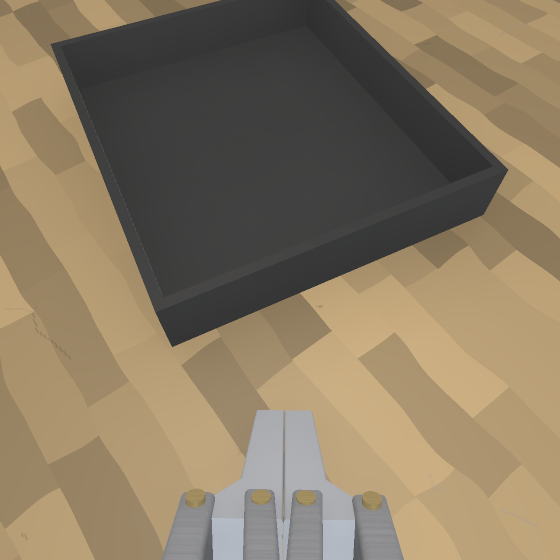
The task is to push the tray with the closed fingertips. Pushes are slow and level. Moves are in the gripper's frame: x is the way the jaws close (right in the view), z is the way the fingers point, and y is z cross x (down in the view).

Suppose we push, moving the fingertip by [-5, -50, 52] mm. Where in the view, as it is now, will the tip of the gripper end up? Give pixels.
[274, 246]

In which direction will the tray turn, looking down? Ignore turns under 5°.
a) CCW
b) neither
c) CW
b

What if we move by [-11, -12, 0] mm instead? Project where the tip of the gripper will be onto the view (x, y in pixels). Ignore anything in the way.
[248, 392]
